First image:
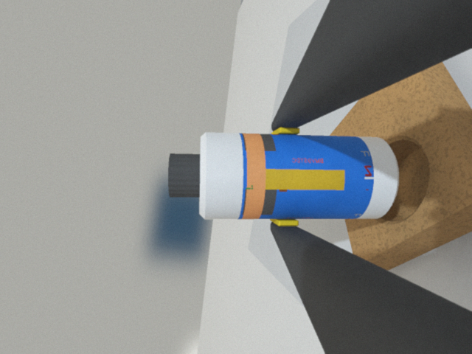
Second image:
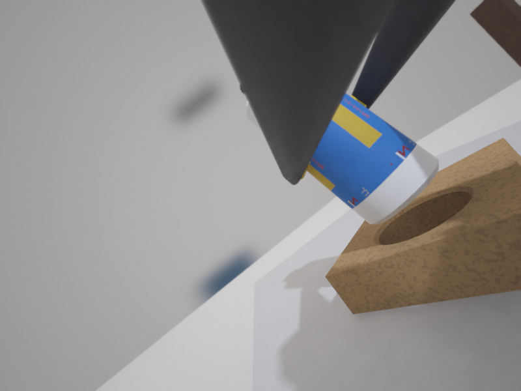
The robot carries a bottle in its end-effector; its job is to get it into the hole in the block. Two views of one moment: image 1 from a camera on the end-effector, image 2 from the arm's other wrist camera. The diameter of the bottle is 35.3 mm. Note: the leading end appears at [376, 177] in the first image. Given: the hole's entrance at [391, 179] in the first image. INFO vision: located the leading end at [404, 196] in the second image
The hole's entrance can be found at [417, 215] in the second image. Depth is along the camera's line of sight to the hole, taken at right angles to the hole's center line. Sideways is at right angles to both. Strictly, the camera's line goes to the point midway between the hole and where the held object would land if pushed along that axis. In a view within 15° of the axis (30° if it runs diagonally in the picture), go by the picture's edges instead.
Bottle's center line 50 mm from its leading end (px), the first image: [264, 176]
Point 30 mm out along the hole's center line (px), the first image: [333, 168]
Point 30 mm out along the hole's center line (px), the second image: [370, 159]
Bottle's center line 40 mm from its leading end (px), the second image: [328, 136]
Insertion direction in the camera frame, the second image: [0.59, 0.80, -0.11]
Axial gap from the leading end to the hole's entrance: 10.0 mm
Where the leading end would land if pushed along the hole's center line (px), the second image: [421, 215]
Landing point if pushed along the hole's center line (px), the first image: [395, 181]
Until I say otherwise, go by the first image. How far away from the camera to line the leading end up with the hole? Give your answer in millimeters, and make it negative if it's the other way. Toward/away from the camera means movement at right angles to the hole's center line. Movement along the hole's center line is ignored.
2.8
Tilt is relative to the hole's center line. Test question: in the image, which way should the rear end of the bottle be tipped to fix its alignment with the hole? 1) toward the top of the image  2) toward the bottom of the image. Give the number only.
1
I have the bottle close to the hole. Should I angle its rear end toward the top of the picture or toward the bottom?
Top
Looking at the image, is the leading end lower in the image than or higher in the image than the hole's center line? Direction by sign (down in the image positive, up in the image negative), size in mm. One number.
0.4
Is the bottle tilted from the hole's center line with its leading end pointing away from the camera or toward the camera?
Toward
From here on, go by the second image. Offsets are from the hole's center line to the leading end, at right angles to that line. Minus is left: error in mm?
1.0 mm
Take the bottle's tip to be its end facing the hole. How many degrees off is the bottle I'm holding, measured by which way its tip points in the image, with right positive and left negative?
12°
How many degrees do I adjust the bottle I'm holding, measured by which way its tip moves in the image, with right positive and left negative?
-12°
